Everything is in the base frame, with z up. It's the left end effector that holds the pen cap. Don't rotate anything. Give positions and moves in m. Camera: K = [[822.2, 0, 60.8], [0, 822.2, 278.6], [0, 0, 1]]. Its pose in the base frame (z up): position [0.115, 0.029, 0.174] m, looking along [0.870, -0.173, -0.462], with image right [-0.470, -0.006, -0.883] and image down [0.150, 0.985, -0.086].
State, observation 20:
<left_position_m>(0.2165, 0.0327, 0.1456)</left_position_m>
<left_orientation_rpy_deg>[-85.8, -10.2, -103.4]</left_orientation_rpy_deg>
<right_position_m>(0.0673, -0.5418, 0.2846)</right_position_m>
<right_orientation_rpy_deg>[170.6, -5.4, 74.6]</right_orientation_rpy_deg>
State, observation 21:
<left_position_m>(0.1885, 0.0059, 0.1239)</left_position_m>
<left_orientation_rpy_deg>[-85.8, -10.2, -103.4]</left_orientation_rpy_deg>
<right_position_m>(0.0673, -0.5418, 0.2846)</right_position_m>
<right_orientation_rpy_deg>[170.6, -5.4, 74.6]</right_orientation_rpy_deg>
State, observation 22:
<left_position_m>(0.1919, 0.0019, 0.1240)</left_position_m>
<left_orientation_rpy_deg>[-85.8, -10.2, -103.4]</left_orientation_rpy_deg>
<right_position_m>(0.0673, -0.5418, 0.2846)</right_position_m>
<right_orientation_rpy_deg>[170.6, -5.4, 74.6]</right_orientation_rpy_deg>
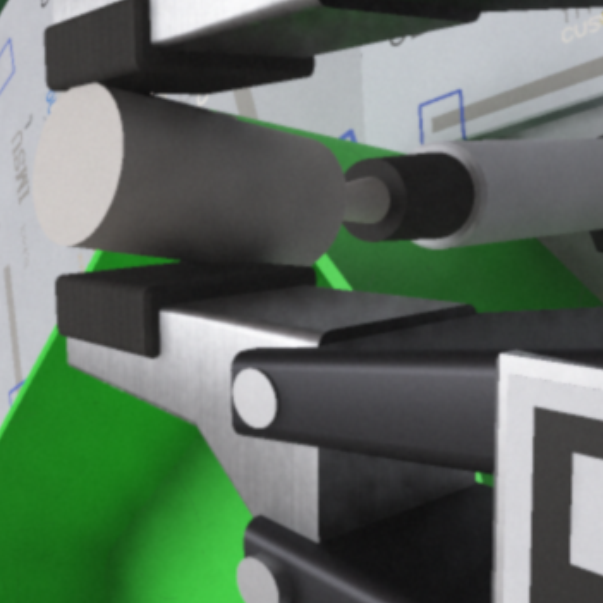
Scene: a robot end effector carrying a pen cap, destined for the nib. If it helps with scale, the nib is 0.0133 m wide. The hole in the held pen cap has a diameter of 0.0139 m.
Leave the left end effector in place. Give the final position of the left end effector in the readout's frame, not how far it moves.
(0.1919, 0.0019, 0.1240)
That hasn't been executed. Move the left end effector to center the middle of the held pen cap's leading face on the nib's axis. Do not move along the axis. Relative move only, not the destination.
(0.0064, -0.0011, 0.0004)
